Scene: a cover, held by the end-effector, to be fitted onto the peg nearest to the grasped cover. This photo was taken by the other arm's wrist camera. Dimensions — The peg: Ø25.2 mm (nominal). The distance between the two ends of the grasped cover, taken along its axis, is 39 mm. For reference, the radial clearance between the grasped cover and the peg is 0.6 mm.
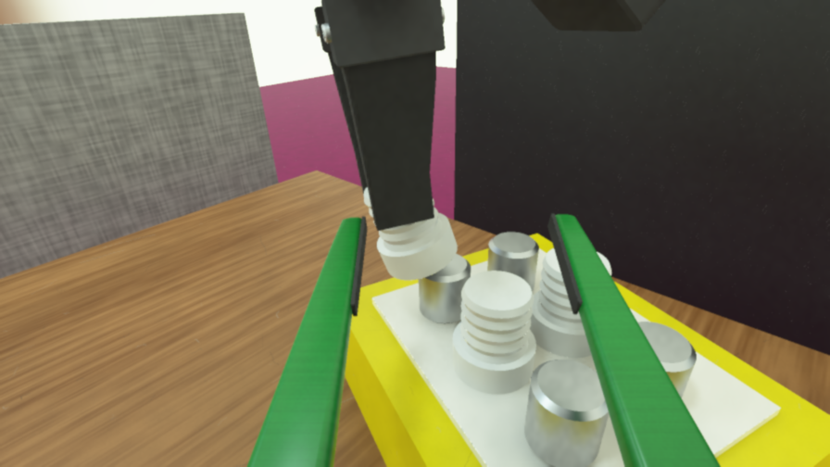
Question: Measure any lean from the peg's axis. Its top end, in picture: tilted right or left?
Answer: left

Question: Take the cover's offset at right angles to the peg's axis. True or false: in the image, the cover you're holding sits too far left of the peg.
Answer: True

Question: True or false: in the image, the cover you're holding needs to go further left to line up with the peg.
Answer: False

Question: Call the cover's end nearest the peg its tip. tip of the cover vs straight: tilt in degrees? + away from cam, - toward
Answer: +3°

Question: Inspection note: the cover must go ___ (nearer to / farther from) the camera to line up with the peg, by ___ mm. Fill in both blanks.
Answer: Farther from, 3.0 mm

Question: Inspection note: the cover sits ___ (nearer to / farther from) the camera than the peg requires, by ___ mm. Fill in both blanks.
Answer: Nearer to, 3.0 mm
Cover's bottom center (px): [421, 256]
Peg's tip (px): [444, 263]
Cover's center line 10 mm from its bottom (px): [414, 238]
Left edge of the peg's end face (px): [422, 263]
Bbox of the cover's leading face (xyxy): [387, 234, 457, 280]
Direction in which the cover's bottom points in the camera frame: [0.33, 0.81, 0.49]
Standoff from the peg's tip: 6.1 mm
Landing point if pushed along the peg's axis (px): [422, 267]
